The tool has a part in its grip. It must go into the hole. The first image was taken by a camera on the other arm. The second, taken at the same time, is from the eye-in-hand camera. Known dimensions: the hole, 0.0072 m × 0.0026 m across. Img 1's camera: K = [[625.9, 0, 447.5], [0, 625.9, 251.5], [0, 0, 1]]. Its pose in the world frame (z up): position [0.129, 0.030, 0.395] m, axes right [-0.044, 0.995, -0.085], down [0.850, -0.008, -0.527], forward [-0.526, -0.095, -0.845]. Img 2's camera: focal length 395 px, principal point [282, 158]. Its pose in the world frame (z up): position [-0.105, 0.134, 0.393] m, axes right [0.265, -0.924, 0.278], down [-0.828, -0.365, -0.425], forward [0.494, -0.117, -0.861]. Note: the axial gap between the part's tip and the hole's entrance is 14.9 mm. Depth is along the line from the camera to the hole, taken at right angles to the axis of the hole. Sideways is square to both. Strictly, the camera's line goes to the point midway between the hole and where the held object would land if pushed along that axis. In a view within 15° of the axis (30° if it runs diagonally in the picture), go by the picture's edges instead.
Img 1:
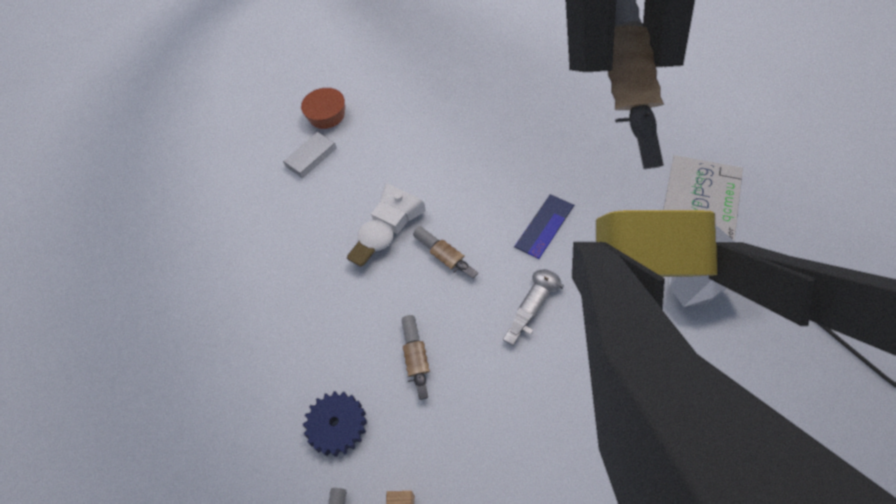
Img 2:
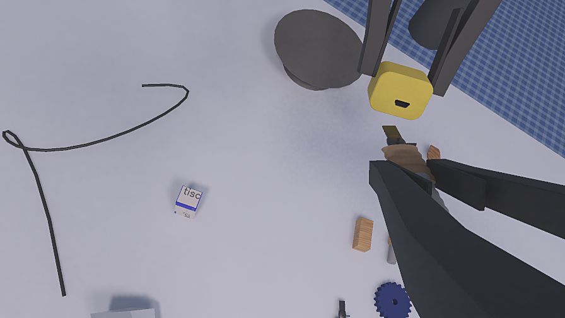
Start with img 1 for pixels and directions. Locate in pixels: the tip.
[652, 167]
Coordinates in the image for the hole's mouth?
[641, 216]
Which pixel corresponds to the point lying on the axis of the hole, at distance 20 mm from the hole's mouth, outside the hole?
[640, 144]
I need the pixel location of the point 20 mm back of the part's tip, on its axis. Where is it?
[638, 100]
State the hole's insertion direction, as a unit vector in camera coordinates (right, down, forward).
[0.00, 1.00, -0.07]
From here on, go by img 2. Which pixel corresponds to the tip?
[388, 127]
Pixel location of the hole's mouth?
[401, 104]
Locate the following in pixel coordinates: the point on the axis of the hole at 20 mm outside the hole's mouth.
[408, 122]
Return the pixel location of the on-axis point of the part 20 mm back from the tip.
[400, 151]
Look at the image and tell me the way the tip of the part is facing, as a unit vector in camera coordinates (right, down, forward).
[-0.05, -0.59, 0.80]
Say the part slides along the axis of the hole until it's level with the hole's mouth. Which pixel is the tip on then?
[384, 113]
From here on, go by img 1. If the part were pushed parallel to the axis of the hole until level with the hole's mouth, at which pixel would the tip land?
[653, 220]
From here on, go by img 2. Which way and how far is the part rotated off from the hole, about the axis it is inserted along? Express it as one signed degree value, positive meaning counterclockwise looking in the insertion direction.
+14°
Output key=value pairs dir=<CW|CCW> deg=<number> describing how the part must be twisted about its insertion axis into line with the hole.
dir=CW deg=14
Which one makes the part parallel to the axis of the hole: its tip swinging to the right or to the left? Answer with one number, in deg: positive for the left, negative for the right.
-7
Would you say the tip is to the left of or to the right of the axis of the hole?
Left
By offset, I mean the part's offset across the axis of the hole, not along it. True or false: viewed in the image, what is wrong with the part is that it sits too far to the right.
False
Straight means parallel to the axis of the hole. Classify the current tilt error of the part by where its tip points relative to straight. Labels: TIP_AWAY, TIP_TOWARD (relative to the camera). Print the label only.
TIP_TOWARD
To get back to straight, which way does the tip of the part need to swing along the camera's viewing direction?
Away from the camera
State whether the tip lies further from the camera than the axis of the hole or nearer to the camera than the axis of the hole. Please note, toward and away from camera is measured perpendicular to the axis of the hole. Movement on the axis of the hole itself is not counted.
Further
